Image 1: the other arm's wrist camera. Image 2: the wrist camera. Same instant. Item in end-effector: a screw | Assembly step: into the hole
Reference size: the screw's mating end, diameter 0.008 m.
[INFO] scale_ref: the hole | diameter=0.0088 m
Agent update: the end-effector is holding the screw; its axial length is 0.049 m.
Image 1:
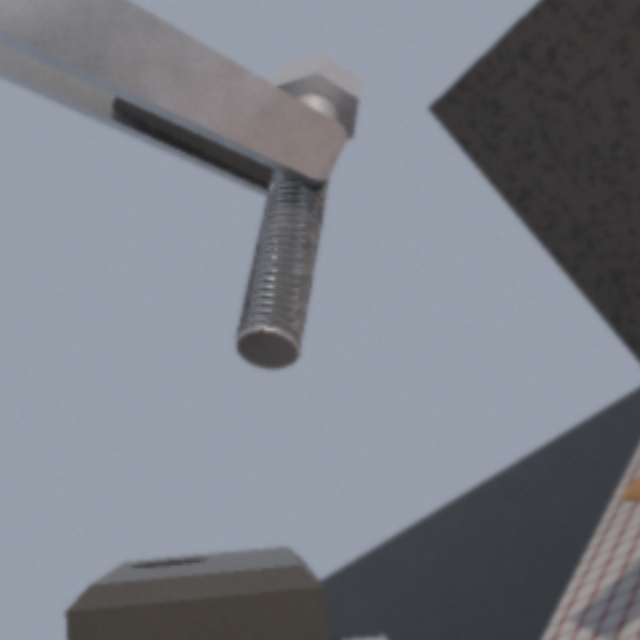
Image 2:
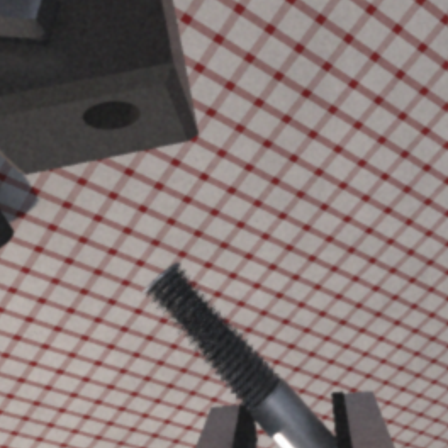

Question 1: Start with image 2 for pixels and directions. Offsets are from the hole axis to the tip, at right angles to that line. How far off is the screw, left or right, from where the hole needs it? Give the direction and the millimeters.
3.6 mm right
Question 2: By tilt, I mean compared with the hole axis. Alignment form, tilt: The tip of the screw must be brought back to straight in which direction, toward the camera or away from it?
The tip must be brought back 10° away from the camera.
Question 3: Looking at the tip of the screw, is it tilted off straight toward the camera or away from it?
Toward
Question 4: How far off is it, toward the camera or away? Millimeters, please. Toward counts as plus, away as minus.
-12.9 mm
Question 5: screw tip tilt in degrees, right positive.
-32
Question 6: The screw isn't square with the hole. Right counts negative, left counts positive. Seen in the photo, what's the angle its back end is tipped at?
-32°
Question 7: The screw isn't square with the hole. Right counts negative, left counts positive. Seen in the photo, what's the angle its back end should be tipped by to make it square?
32°
